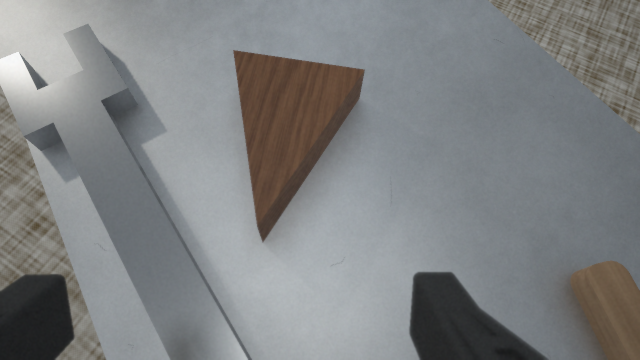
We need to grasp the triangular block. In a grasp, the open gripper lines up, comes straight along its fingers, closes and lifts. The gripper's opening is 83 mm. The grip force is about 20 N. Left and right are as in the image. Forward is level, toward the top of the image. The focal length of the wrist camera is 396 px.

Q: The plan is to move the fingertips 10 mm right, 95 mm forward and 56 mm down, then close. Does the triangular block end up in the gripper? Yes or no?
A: Yes

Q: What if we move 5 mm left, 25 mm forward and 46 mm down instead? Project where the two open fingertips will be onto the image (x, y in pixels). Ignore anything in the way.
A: (141, 256) and (362, 255)
